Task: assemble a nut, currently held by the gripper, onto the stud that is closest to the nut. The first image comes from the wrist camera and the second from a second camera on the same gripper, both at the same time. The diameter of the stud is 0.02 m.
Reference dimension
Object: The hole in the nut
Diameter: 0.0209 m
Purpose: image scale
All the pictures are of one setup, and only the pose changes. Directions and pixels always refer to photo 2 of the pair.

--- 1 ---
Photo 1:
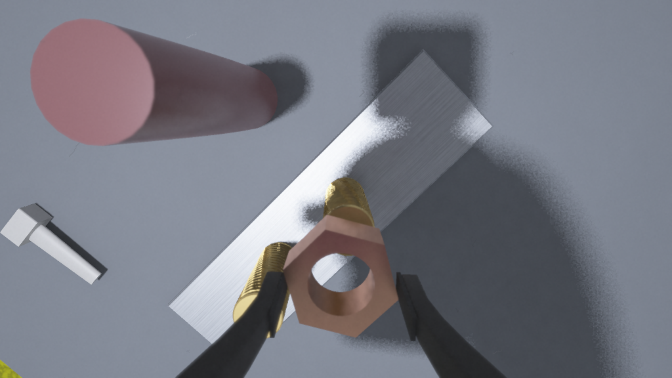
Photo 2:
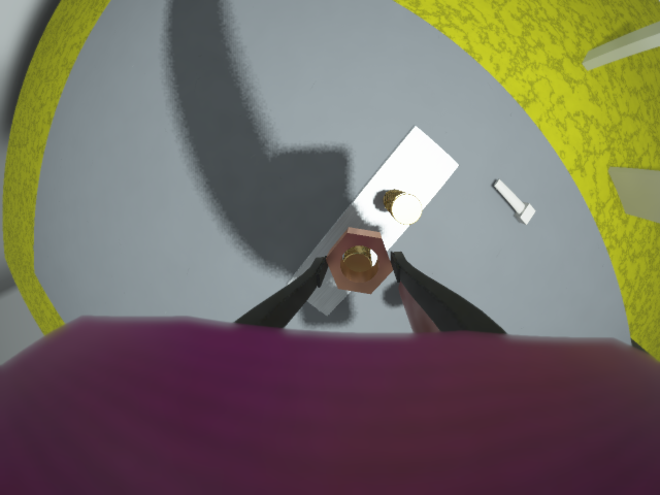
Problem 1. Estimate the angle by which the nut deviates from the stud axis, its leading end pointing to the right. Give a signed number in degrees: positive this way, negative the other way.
0.0
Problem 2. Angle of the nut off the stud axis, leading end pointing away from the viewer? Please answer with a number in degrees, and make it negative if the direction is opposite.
0.7
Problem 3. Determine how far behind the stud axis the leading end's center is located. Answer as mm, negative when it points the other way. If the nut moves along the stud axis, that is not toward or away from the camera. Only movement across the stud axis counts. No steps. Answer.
-10
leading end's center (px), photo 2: (359, 255)
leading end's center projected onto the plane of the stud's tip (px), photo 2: (359, 252)
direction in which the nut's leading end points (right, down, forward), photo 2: [0.12, -0.25, 0.96]
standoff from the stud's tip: 7 mm

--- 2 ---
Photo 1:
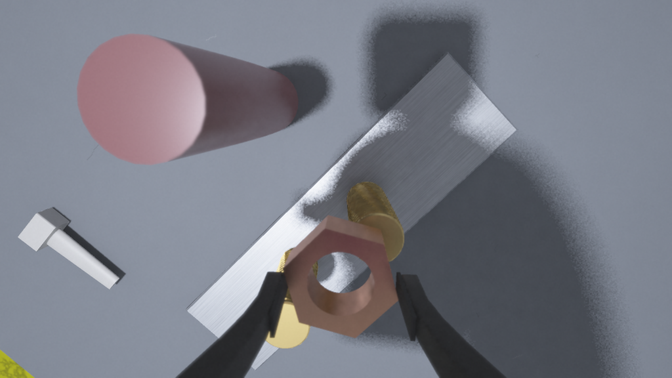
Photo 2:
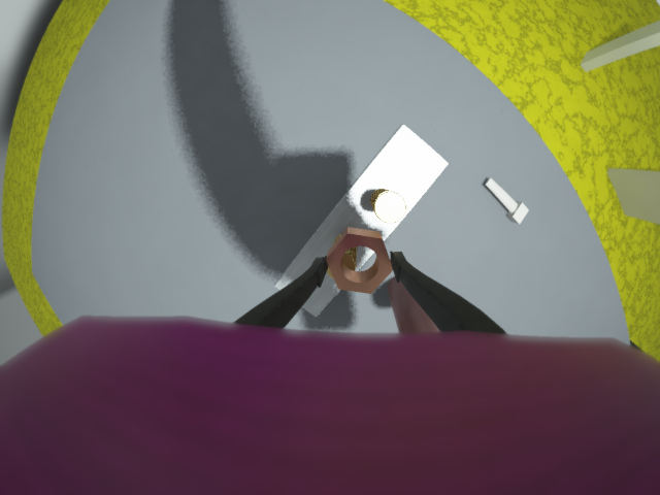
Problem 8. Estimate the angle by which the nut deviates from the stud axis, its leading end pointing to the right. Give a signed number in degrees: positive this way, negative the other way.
-2.4
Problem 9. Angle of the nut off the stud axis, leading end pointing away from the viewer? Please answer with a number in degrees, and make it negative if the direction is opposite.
-0.9
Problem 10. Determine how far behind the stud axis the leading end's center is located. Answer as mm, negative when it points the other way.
-11
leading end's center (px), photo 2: (359, 255)
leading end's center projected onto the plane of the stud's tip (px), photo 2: (359, 253)
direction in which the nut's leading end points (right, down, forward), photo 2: [0.08, -0.27, 0.96]
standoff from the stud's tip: 4 mm

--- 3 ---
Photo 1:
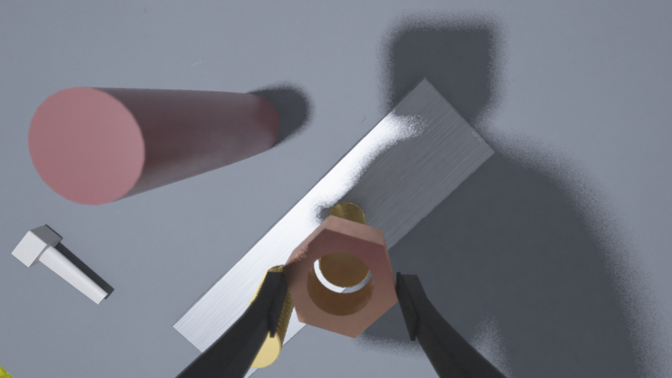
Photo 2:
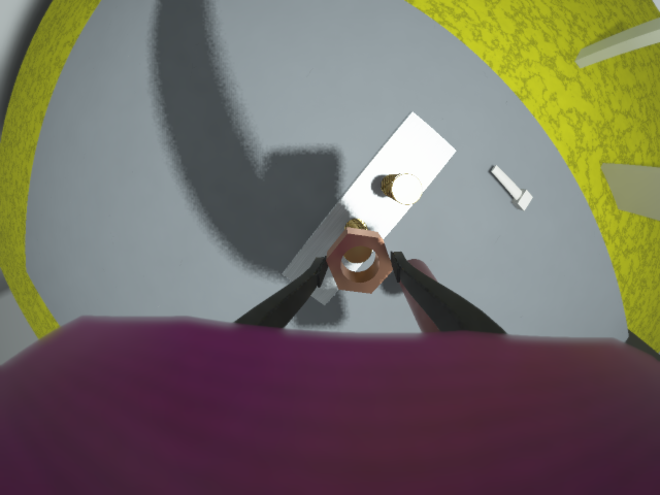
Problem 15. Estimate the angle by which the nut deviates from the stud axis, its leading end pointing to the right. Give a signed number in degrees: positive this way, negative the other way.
-3.2
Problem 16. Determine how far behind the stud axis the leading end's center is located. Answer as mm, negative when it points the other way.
2
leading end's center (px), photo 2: (358, 255)
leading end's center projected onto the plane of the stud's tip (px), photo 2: (357, 252)
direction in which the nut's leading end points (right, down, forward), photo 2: [0.03, -0.27, 0.96]
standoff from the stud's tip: 6 mm

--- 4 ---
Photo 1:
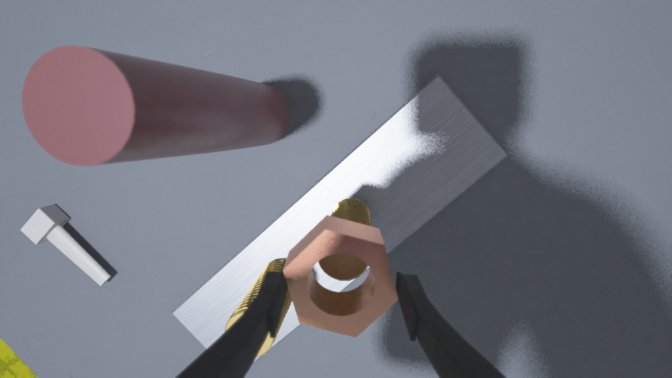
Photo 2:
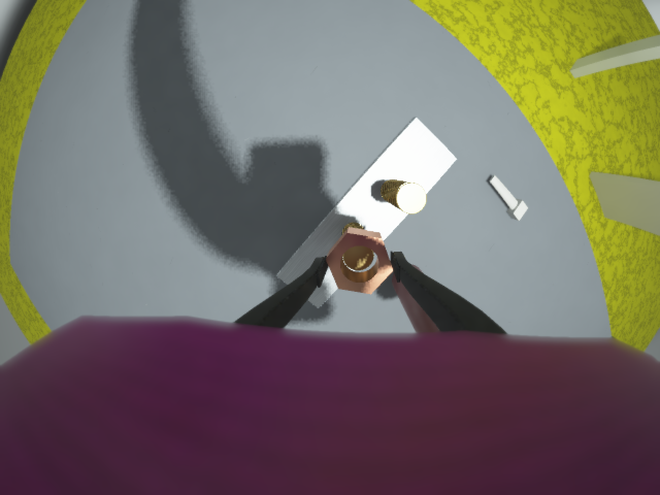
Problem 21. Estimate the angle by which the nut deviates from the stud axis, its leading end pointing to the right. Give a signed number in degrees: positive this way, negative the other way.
4.1
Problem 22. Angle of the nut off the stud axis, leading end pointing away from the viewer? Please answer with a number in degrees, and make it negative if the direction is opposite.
2.8
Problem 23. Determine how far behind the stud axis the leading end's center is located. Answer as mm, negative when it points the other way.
-2
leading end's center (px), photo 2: (359, 255)
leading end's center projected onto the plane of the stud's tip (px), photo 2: (359, 253)
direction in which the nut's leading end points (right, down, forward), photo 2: [0.12, -0.25, 0.96]
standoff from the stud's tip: 4 mm
